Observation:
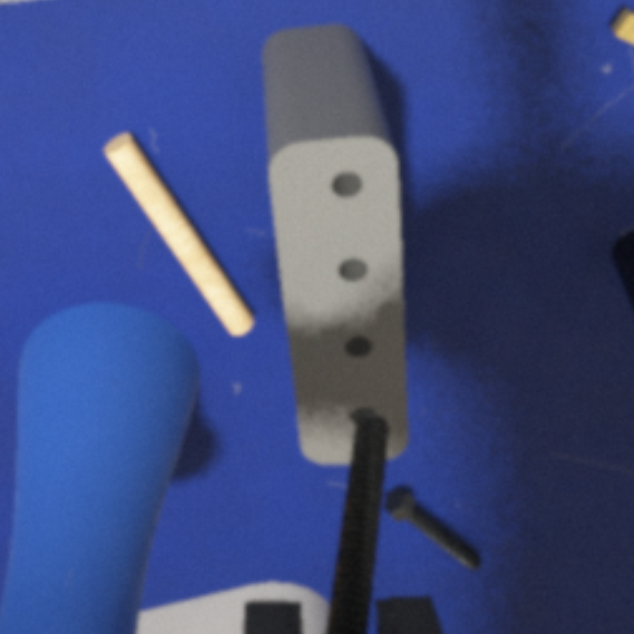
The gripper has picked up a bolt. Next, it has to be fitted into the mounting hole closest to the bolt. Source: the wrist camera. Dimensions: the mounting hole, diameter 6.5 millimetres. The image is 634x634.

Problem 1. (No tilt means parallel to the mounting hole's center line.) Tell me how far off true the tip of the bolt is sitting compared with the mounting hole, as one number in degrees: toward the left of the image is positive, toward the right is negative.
-13°
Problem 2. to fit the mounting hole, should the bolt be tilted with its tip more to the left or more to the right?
left
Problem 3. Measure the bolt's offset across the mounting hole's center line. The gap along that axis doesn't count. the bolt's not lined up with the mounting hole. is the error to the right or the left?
to the left
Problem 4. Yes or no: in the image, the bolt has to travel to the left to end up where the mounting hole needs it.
No
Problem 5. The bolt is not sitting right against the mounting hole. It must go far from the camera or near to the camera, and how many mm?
Far from the camera, by 2.0 mm.
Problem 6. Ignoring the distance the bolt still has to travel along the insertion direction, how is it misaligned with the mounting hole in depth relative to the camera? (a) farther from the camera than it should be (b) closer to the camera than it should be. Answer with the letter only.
b
